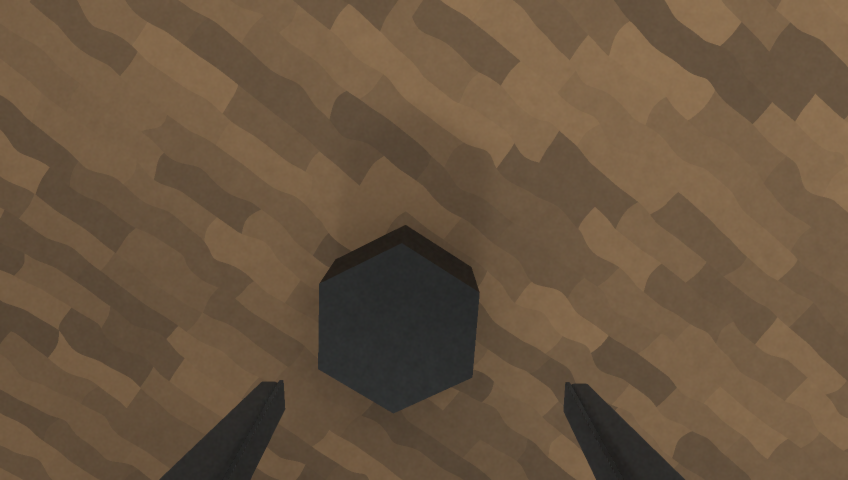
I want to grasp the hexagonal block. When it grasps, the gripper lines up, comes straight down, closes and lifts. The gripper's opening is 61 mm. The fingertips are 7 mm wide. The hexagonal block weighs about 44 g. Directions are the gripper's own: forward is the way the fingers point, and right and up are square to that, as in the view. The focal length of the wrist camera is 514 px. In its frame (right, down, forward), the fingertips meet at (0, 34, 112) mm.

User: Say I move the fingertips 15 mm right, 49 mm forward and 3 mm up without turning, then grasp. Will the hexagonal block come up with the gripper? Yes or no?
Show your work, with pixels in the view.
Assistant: Open fingertips: (376, 305) and (573, 306)
Their height above the table: 16 mm
Way in: a finger hits the hexagonal block at (371, 328).
Answer: No

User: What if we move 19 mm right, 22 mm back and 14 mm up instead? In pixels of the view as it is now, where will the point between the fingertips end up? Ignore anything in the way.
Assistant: (535, 389)

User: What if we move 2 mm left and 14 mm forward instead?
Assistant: (414, 366)
